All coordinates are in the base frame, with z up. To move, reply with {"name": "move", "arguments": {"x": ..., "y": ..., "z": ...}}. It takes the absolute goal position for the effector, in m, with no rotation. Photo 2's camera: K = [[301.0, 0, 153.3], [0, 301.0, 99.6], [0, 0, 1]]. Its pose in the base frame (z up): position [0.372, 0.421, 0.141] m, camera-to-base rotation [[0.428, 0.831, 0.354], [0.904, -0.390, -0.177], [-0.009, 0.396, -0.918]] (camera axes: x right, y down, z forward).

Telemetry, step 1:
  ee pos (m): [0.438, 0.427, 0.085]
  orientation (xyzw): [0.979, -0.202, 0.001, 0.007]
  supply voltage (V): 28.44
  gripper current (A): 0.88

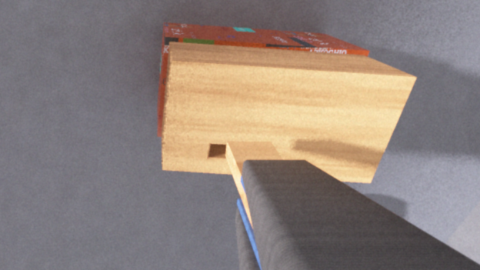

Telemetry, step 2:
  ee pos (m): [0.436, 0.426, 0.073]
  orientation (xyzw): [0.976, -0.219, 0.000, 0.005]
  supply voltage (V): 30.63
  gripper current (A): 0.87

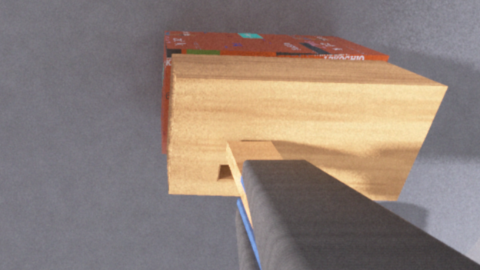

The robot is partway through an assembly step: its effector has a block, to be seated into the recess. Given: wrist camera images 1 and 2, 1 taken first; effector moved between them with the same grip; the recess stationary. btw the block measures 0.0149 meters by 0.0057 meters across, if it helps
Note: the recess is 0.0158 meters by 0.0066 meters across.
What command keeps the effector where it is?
{"name": "move", "arguments": {"x": 0.436, "y": 0.426, "z": 0.073}}
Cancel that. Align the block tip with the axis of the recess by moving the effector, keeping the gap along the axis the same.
{"name": "move", "arguments": {"x": 0.448, "y": 0.420, "z": 0.073}}
